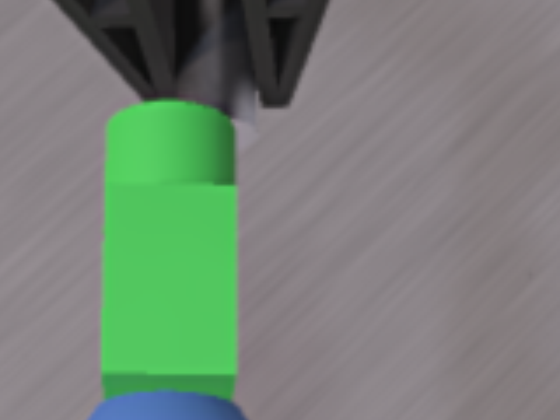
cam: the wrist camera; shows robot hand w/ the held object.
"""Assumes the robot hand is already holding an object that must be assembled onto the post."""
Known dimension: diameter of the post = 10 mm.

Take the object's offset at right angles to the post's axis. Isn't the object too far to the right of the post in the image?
No
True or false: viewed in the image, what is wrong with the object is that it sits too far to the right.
False
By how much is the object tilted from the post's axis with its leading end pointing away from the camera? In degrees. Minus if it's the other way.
2
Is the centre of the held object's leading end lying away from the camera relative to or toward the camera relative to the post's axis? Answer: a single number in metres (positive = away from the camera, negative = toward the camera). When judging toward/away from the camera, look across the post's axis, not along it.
-0.0062
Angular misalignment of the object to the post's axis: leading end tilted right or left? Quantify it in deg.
Right, 1°
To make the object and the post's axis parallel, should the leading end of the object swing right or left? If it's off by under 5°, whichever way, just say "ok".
ok
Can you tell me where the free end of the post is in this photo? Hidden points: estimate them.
[216, 136]
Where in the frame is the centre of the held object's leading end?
[171, 129]
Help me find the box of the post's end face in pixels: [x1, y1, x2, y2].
[175, 118, 258, 152]
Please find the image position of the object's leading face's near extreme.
[170, 98]
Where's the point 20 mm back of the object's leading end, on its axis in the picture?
[169, 290]
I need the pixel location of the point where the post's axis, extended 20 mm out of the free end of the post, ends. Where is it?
[219, 293]
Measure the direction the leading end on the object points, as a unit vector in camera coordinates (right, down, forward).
[-0.01, -0.94, 0.33]
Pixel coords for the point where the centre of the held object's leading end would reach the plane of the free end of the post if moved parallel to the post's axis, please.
[171, 114]
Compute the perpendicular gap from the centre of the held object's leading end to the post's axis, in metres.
0.0082 m
